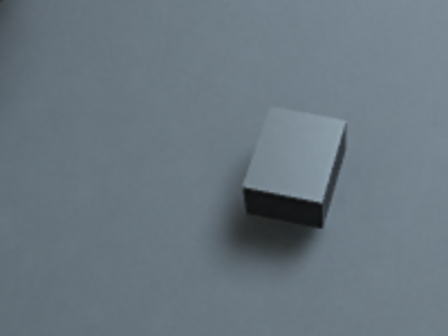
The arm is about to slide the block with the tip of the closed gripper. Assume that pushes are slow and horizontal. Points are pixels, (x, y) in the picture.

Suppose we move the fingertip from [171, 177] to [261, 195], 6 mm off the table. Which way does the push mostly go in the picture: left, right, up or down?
right

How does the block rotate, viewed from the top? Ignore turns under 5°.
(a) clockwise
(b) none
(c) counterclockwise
c
